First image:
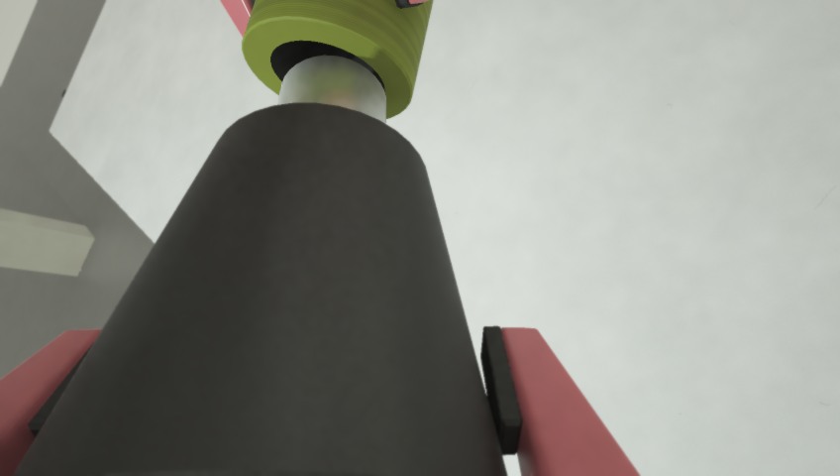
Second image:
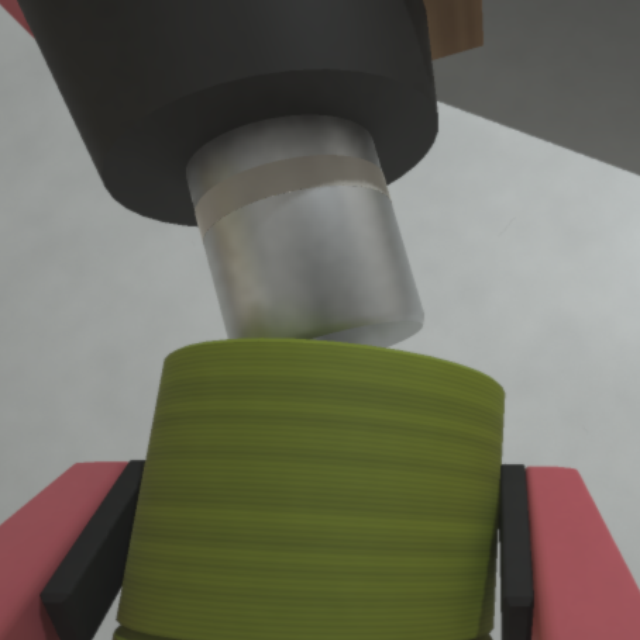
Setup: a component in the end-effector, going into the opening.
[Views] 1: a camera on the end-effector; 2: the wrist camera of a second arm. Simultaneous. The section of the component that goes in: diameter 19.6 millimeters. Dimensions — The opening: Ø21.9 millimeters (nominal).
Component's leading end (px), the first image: [334, 97]
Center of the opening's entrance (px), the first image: [328, 79]
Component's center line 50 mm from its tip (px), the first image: [302, 354]
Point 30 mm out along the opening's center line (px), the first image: [288, 228]
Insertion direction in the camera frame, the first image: [0.19, -0.95, 0.26]
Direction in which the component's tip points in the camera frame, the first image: [-0.01, -0.83, 0.55]
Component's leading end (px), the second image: [335, 350]
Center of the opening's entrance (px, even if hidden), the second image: [342, 381]
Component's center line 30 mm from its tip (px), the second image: [262, 87]
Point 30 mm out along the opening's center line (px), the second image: [372, 118]
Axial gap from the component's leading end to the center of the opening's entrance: 3.5 mm
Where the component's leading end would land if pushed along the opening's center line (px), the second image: [331, 383]
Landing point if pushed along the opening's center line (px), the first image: [339, 81]
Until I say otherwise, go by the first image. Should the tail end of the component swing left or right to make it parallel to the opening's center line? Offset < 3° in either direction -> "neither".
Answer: Left
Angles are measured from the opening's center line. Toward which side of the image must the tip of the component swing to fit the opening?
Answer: Right
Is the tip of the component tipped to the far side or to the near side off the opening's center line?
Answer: Far side
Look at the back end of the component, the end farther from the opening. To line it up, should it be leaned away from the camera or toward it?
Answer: Away
